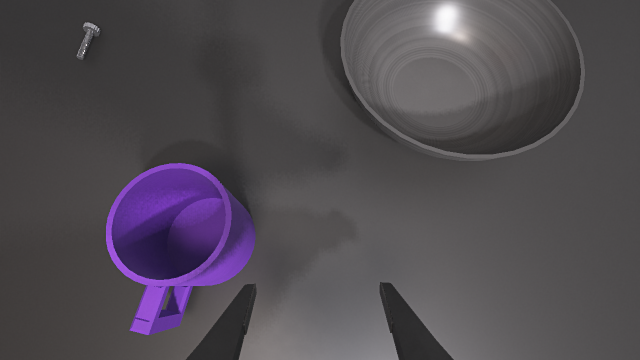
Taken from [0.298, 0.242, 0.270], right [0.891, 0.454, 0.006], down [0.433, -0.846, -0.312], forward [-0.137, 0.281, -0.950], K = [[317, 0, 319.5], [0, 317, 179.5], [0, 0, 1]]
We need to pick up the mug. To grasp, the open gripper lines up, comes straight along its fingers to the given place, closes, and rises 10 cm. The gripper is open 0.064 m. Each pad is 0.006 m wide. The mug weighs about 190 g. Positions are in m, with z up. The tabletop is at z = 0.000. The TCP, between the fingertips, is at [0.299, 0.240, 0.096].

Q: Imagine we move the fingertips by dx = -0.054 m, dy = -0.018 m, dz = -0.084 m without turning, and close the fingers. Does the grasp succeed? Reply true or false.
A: false
